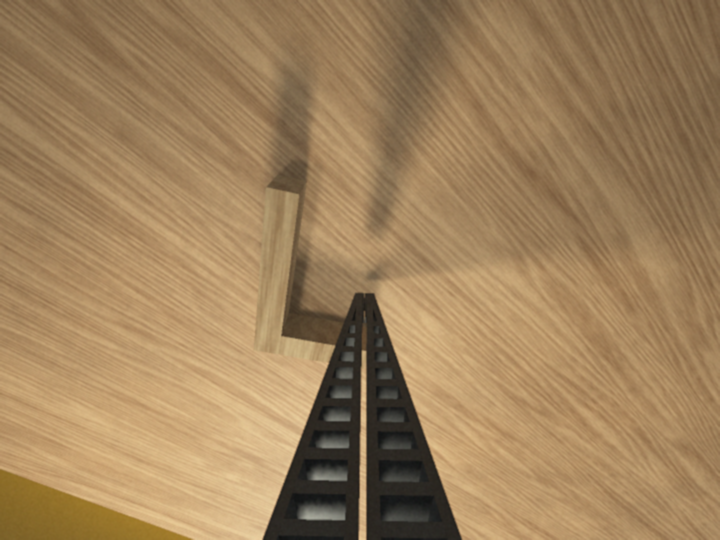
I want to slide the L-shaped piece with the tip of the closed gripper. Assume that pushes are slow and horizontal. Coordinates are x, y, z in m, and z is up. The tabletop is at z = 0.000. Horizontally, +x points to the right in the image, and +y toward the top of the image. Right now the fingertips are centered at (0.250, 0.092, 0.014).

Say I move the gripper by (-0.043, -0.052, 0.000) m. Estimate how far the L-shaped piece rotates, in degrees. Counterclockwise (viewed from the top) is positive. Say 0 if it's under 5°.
-26

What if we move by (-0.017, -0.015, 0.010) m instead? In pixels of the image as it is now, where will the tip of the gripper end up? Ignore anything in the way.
(332, 329)

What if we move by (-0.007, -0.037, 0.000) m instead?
(352, 346)

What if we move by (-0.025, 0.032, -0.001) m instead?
(314, 240)
